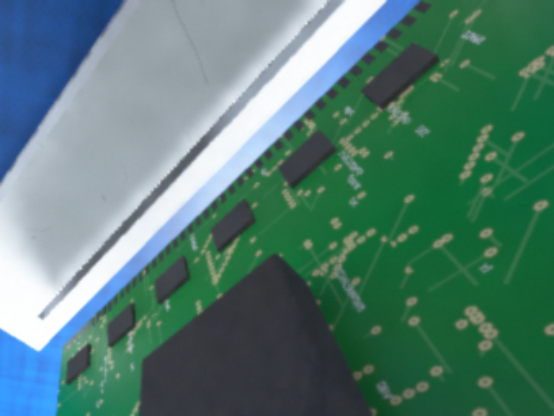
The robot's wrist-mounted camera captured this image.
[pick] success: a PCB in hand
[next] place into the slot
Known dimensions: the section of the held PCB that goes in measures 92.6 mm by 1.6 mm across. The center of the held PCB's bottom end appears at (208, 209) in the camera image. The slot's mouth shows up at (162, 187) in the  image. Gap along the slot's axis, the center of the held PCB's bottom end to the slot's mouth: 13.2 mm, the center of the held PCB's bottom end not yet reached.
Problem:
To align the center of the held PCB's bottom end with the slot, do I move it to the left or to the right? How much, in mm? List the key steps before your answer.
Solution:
Leading end at (208, 209), slot at (162, 187)
Gap along the axis ≈ 13.2 mm
Pushed straight in, it lands at (200, 181)
Its miss has a component of 37.6 px to the right
Scale that way ≈ 4.85 px/mm
Offset = 37.6 / 4.85 = 7.8 mm
So: 7.8 mm left
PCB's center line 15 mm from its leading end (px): (221, 250)
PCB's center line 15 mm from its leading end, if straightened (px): (220, 248)
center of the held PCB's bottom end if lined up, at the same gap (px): (167, 215)
